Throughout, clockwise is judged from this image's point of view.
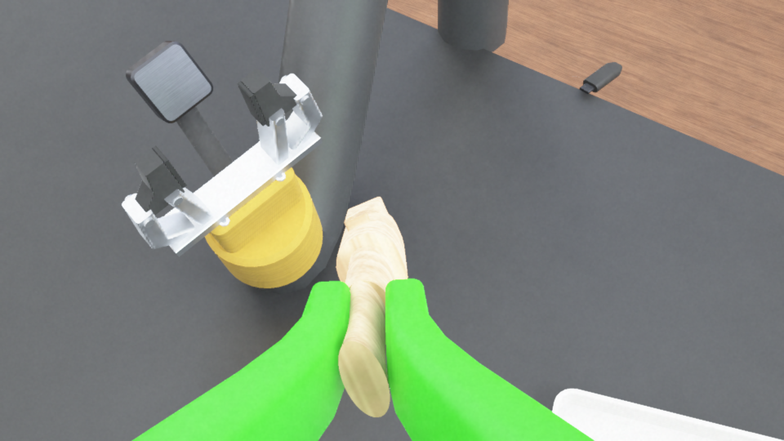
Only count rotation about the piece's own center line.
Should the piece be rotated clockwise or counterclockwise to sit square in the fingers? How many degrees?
21.2° clockwise
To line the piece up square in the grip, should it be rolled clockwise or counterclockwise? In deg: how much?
21.2° clockwise
